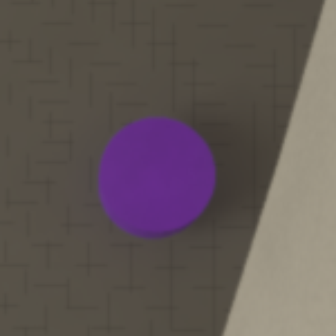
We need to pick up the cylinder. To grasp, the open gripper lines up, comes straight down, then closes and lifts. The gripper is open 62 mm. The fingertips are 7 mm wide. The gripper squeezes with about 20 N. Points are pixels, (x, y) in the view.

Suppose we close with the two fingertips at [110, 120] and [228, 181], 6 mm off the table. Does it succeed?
Yes.
